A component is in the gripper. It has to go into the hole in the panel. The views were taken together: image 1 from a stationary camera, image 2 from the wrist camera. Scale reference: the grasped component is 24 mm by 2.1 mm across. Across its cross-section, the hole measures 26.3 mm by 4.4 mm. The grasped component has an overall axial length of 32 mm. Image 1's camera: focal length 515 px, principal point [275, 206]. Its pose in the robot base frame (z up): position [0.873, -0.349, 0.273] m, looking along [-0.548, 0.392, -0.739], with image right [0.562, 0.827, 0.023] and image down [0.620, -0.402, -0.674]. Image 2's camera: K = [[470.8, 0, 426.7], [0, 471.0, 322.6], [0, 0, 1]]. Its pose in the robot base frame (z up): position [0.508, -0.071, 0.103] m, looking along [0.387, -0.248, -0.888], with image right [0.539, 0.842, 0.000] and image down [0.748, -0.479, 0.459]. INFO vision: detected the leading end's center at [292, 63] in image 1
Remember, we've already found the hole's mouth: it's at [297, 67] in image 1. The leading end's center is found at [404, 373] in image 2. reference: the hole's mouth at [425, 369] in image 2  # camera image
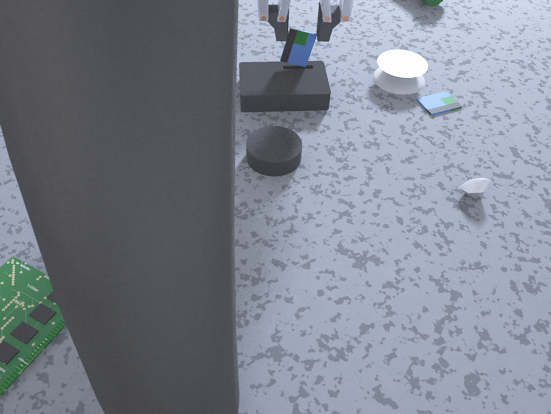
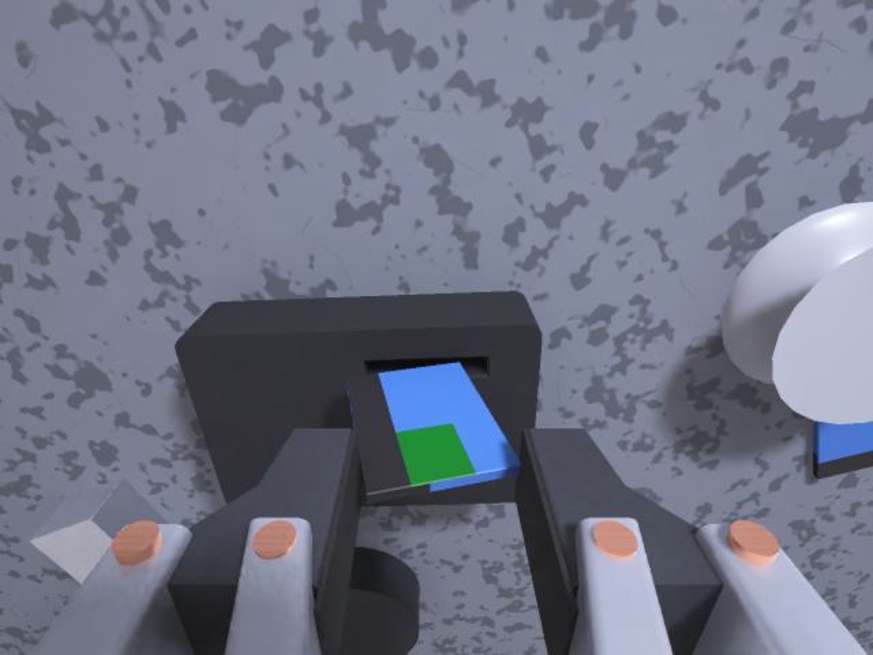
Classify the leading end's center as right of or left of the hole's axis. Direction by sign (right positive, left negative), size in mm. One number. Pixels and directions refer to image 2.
-4.6
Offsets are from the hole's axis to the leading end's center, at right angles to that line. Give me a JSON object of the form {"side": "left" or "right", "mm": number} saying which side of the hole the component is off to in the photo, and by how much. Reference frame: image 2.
{"side": "left", "mm": 4.6}
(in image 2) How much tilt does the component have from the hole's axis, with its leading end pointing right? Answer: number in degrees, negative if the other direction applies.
-14
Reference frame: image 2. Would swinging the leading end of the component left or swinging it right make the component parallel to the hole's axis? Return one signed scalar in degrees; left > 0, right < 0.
-14
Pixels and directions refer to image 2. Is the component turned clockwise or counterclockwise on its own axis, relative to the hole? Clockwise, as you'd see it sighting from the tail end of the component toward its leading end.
Clockwise
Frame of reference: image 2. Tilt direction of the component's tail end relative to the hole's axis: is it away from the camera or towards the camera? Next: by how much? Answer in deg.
Towards, 2 degrees
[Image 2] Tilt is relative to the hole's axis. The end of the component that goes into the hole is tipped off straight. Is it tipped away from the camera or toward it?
away
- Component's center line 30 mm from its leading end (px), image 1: [303, 33]
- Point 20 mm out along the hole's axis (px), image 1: [299, 47]
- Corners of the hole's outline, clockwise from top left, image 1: [283, 66], [312, 65], [312, 68], [283, 68]
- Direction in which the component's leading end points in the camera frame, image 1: [-0.26, 0.67, 0.69]
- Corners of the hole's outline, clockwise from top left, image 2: [363, 362], [487, 358], [486, 375], [365, 379]
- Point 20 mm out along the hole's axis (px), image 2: [425, 430]
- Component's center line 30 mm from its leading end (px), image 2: [443, 475]
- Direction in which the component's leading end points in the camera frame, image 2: [-0.24, -0.42, 0.87]
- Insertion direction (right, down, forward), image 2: [0.00, -0.46, 0.89]
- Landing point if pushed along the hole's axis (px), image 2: [404, 365]
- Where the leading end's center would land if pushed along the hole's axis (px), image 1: [292, 66]
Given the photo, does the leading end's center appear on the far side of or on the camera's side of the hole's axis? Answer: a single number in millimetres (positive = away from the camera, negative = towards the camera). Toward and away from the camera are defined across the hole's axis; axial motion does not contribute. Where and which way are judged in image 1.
0.5
